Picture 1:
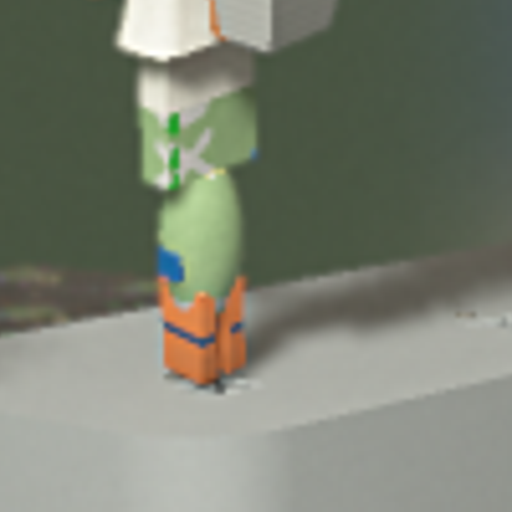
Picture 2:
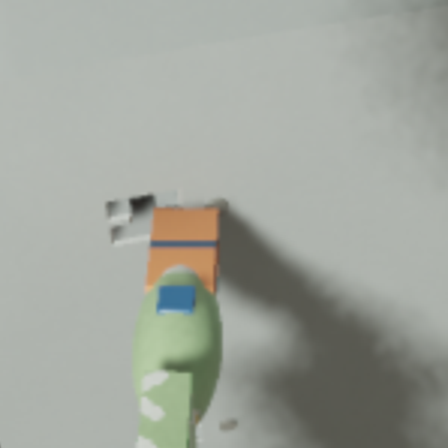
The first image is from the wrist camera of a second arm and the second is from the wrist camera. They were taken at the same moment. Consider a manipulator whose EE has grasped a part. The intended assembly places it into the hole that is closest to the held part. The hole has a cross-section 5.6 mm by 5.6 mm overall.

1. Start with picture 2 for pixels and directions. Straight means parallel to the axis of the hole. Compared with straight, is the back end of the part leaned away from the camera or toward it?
Toward the camera

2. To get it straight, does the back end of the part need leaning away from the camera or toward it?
Away from the camera

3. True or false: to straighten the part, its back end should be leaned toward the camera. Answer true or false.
false

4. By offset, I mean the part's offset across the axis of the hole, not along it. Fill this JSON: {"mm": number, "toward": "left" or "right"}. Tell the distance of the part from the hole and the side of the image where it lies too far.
{"mm": 3.1, "toward": "right"}

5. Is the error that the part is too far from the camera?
Yes

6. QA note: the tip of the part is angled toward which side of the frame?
Right

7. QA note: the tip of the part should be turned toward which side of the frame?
Left

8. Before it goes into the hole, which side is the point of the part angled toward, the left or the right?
It's angled toward the right.
